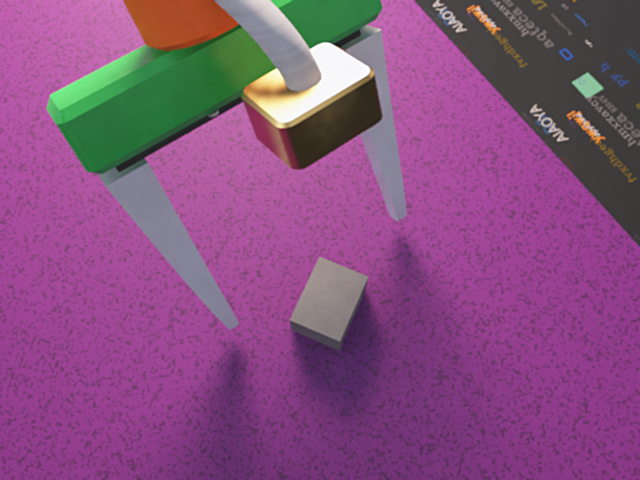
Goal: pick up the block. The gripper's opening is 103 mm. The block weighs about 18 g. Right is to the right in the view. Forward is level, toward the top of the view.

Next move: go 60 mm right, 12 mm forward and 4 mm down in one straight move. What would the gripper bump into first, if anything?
The block
